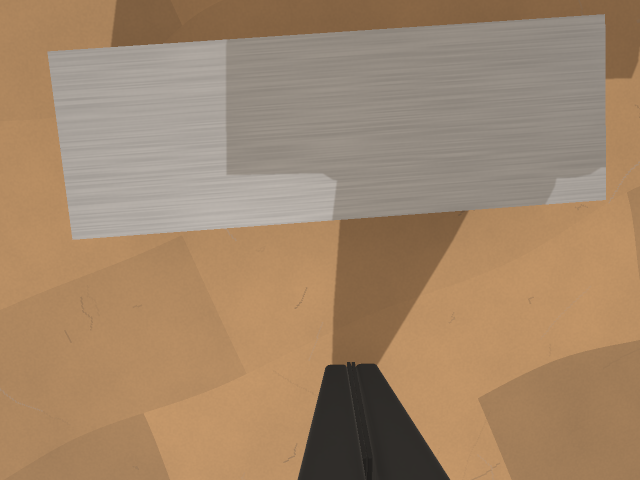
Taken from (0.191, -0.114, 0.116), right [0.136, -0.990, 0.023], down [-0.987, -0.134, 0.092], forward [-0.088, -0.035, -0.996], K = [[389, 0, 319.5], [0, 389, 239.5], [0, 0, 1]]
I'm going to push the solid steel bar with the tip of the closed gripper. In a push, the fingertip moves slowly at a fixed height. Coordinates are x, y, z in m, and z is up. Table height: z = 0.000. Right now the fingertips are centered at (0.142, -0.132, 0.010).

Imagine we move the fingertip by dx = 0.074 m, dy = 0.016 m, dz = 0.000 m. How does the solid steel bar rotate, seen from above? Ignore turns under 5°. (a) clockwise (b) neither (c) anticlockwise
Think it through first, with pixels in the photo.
The push goes from (350, 385) to (330, 114).
In the photo, it goes mostly up.
The center of mass is at (332, 137).
The push's line passes through the center of mass.
Pushing up, through the center of mass, slides it with almost no turn.
Answer: b

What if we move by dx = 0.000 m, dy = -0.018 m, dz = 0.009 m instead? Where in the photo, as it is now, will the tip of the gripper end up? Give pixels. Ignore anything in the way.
(423, 410)

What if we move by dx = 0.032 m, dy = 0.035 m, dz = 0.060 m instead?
(149, 330)

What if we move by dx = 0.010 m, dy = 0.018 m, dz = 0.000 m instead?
(292, 342)
